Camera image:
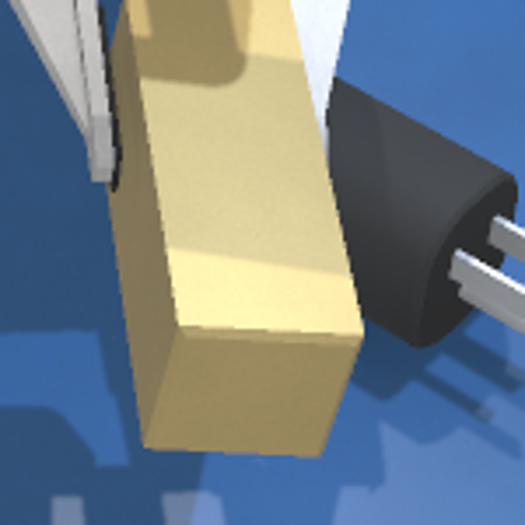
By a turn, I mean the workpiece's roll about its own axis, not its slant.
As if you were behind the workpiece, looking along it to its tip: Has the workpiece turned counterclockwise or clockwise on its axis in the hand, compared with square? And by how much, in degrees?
counterclockwise, 7°
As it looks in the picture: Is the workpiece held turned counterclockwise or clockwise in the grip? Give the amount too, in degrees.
clockwise, 7°
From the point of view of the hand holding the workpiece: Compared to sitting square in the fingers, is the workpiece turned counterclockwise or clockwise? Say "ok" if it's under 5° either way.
counterclockwise
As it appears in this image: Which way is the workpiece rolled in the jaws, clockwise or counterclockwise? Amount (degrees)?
clockwise, 7°
